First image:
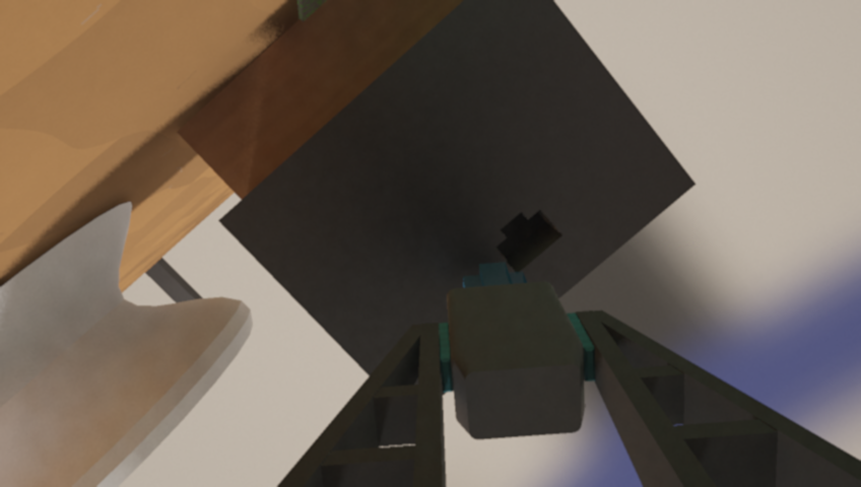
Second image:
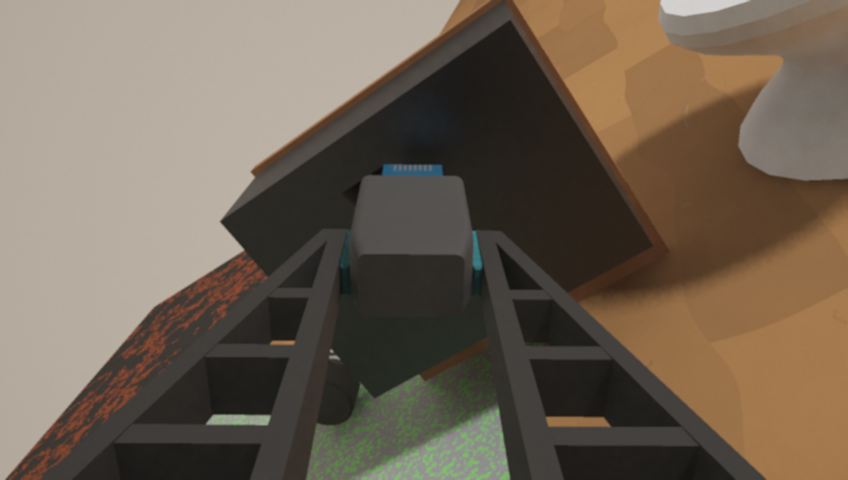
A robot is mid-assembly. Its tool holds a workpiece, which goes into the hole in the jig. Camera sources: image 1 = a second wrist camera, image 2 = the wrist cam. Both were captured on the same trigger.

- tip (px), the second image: x=412, y=180
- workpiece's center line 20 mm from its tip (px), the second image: x=412, y=216

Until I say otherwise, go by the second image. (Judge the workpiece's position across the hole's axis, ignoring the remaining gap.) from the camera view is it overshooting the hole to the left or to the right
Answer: to the right

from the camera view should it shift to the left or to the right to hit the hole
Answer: to the left
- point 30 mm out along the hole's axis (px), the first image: x=565, y=280
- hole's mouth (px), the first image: x=528, y=241
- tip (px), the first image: x=493, y=289
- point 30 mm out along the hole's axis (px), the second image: x=352, y=251
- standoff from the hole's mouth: 9.5 mm
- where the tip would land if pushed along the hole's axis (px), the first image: x=486, y=276

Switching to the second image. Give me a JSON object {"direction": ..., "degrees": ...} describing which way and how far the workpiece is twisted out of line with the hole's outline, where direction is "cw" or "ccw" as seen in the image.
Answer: {"direction": "cw", "degrees": 36}

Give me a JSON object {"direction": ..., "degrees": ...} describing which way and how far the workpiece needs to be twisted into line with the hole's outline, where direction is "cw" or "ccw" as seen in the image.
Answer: {"direction": "ccw", "degrees": 36}
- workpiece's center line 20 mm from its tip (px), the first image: x=503, y=327
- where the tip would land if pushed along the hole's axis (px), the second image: x=416, y=164
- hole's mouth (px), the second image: x=374, y=191
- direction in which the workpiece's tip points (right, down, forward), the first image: [0.00, -0.26, 0.97]

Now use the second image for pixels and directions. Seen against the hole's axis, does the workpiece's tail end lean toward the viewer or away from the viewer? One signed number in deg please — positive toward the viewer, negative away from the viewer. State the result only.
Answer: 3

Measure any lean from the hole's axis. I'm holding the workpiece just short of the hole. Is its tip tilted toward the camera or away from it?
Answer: Away from the camera.

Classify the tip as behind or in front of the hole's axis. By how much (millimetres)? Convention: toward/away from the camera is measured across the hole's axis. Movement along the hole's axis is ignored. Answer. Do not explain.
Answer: 8.8 mm in front
